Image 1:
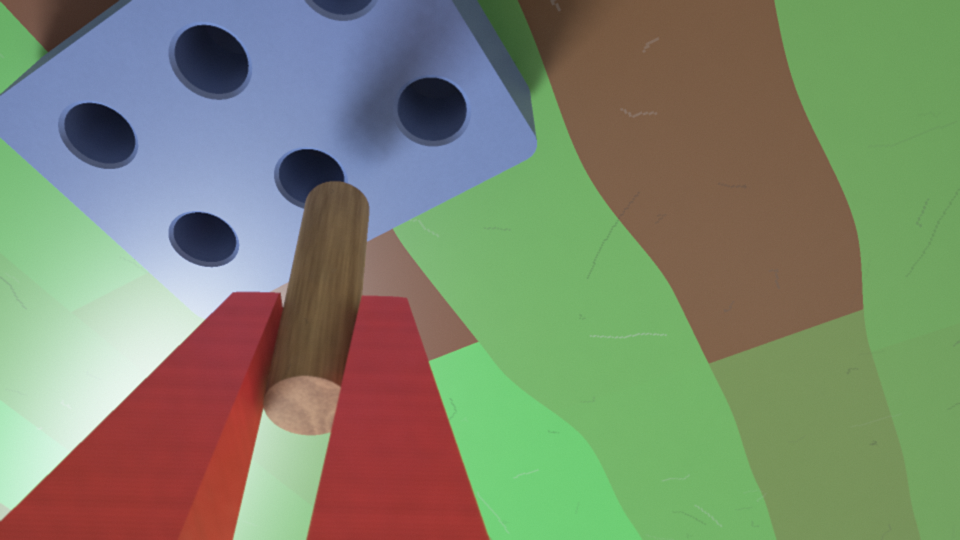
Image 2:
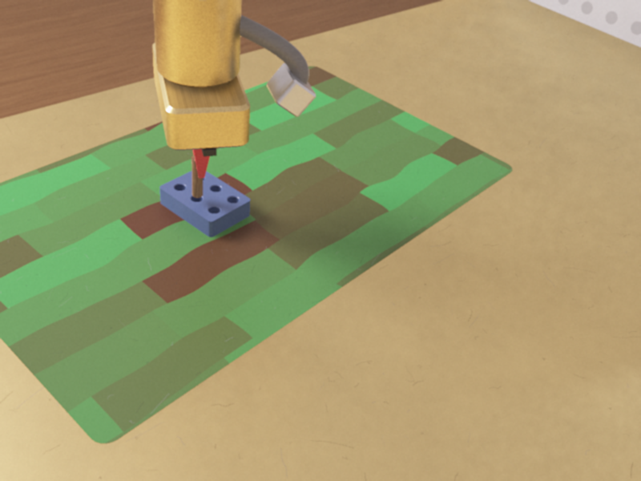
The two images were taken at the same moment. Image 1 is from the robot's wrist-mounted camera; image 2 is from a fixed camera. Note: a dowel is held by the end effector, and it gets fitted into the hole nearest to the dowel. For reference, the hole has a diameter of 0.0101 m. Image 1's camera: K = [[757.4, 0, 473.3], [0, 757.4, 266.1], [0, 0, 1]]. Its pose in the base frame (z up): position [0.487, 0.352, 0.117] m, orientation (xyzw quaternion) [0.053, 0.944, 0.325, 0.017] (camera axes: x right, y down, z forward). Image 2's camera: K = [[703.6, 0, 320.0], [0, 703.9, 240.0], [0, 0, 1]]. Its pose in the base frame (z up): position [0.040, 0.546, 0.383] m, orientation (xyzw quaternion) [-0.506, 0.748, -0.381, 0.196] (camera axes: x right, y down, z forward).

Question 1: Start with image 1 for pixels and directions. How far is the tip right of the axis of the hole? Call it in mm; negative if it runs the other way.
+4.9
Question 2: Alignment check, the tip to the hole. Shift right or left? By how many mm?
4.9 mm left
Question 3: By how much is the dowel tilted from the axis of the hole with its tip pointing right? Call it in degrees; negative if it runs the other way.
-3
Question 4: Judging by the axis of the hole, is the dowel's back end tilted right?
yes
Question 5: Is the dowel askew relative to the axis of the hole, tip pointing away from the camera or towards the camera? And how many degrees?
1 degree away
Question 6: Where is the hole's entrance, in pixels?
(311, 179)
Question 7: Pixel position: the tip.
(337, 208)
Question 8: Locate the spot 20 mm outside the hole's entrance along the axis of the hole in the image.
(285, 259)
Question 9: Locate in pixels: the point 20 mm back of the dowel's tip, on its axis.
(324, 297)
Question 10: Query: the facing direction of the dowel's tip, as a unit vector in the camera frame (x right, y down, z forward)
[-0.06, -0.61, 0.79]
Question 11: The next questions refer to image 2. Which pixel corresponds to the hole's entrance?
(196, 198)
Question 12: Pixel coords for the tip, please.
(197, 194)
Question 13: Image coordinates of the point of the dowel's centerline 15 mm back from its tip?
(197, 180)
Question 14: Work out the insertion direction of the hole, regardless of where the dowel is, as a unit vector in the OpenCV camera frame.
[-0.09, 0.77, 0.63]
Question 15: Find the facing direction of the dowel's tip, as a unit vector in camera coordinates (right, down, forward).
[-0.11, 0.73, 0.67]
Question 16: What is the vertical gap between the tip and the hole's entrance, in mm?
7.7
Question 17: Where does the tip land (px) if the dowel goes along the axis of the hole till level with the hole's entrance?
(197, 201)
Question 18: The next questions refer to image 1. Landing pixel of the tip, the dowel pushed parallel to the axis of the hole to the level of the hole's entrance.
(344, 180)
